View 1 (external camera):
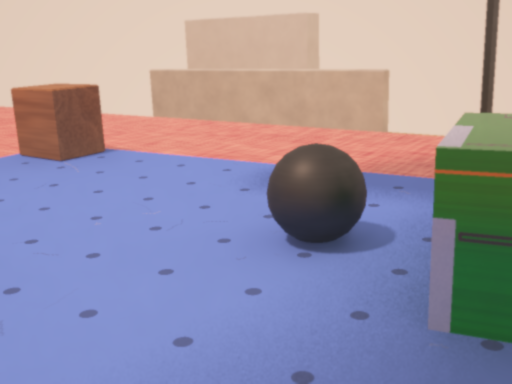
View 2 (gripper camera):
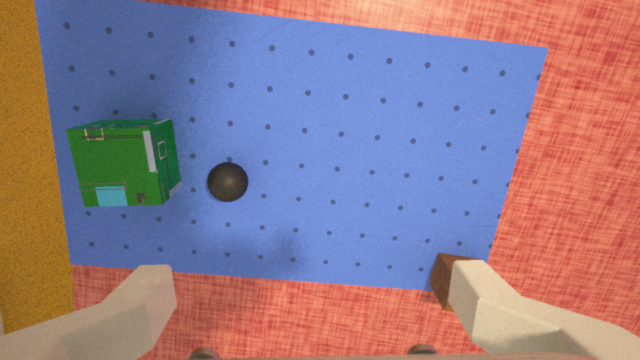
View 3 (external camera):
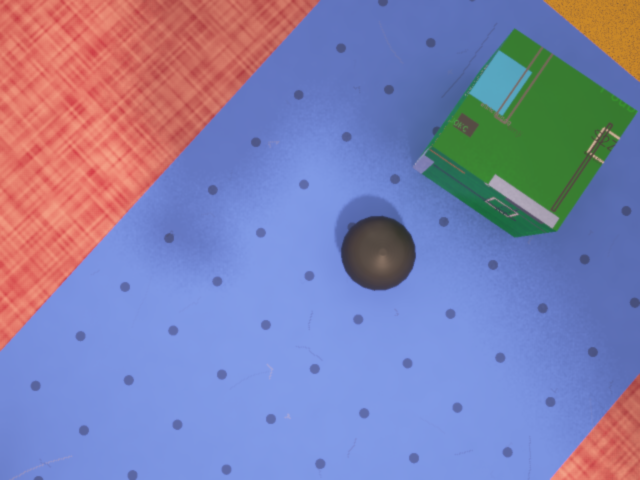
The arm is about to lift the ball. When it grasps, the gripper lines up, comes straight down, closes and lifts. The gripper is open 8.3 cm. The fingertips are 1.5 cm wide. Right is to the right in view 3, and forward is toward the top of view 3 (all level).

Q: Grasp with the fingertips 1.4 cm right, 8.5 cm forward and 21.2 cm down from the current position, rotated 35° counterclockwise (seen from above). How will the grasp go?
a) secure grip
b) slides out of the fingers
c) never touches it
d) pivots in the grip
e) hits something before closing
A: a
